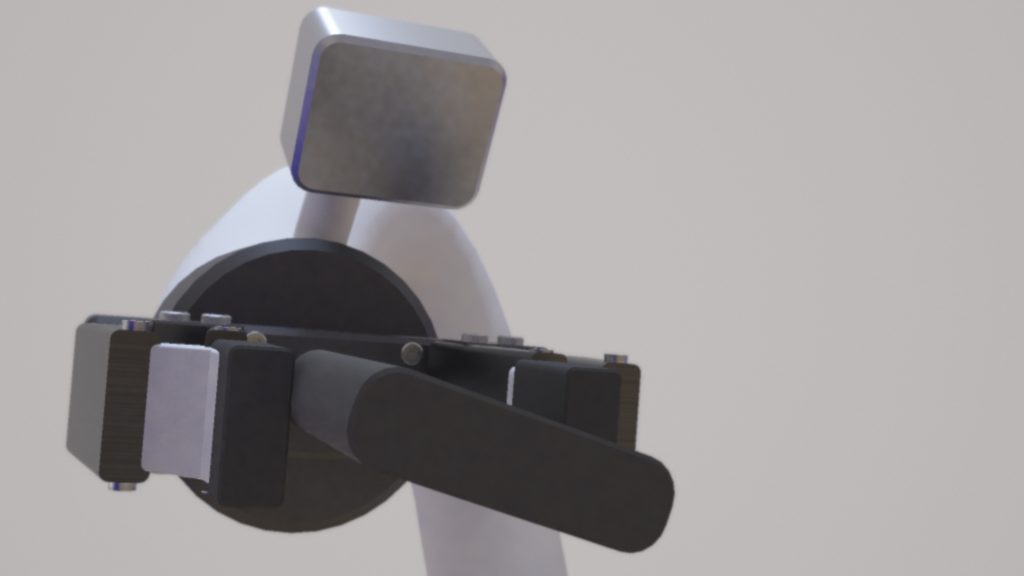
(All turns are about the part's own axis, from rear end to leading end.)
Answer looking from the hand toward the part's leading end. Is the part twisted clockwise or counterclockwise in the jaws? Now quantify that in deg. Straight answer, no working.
16 deg counterclockwise
